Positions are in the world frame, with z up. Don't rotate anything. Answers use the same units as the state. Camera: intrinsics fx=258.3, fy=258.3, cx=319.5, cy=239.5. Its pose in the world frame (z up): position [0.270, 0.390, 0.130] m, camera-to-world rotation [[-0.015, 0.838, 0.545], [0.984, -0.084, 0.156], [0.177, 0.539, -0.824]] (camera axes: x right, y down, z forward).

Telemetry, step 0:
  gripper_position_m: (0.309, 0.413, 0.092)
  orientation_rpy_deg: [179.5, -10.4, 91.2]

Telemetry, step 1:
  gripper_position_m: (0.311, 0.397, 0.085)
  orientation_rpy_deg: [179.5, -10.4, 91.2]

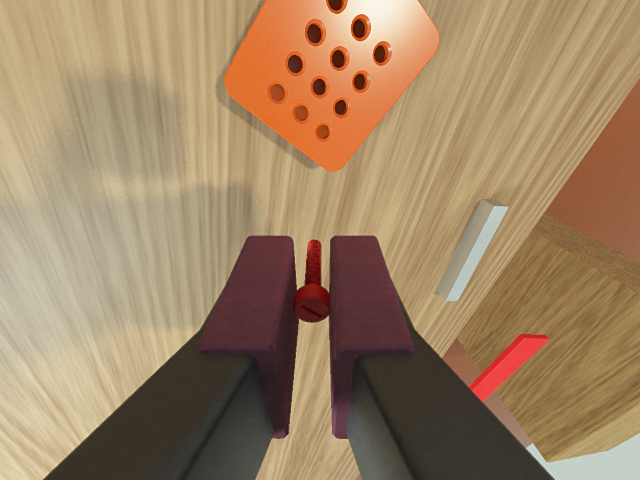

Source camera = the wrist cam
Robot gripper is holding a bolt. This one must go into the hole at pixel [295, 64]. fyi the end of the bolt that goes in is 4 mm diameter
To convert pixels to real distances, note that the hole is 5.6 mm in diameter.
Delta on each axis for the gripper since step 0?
(0.002, -0.016, -0.007)
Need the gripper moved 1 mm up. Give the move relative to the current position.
(0.000, 0.000, 0.001)
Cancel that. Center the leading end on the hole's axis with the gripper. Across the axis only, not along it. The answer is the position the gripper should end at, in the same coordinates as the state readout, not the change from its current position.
(0.268, 0.399, 0.085)
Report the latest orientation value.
[179.5, -10.4, 91.2]
